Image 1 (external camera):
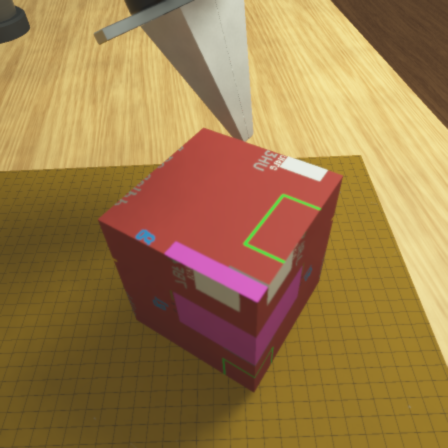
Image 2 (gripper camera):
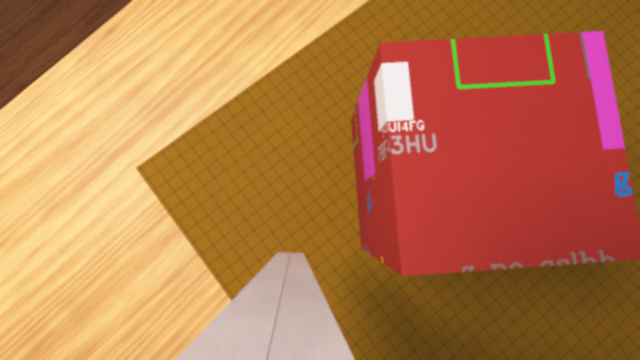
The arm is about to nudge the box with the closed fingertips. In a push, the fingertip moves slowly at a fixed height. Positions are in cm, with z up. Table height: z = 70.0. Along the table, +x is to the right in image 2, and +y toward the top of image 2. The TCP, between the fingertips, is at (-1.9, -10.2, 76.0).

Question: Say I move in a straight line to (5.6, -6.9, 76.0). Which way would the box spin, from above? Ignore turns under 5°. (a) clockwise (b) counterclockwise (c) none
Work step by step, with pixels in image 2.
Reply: The push goes from (290, 258) to (455, 184).
In image 2, it goes mostly right.
The center of mass is at (451, 167). Projected to the push's height, it's at (464, 162).
The push's line passes below the center of mass.
Pushing right, below the center of mass, turns it counterclockwise.
Answer: b

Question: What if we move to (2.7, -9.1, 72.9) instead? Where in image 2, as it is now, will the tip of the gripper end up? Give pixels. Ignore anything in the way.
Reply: (378, 230)

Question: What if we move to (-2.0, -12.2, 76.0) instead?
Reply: (288, 306)

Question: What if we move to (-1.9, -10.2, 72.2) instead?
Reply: (294, 249)

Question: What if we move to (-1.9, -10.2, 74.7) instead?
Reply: (292, 254)
